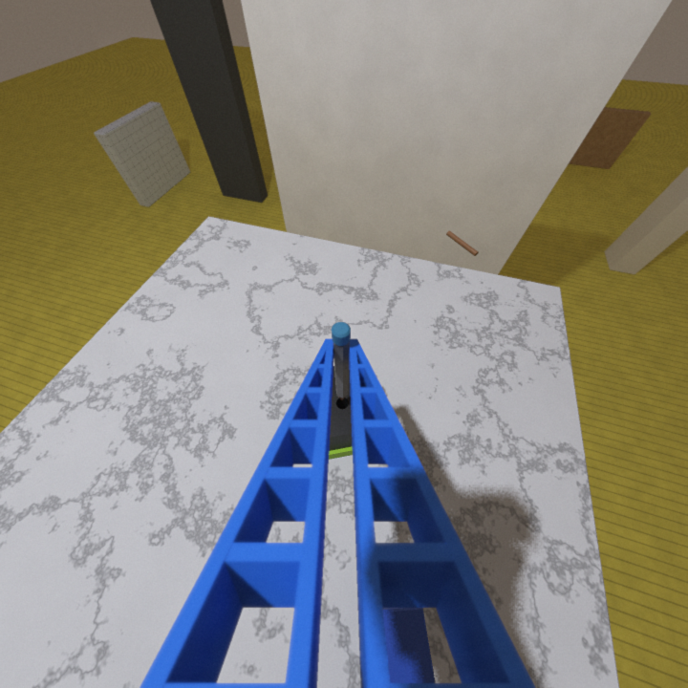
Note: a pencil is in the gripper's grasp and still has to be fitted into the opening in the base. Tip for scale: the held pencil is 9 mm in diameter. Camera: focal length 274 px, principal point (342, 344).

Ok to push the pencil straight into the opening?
Yes. It's lined up and straight, so guide it straight in.
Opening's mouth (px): (342, 403)
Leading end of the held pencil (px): (342, 399)
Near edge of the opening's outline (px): (342, 409)
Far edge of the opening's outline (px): (342, 397)
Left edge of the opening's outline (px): (336, 403)
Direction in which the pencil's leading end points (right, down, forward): [0.00, 0.53, 0.85]
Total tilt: 0°
